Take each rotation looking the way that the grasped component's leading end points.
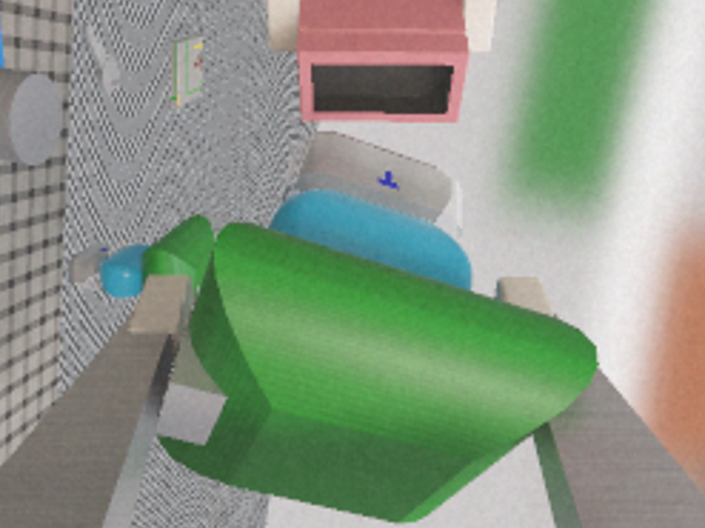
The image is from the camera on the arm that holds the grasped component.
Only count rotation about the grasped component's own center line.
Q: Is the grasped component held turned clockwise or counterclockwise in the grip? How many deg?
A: Clockwise, 19 degrees
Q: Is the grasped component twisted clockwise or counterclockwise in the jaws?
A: Clockwise
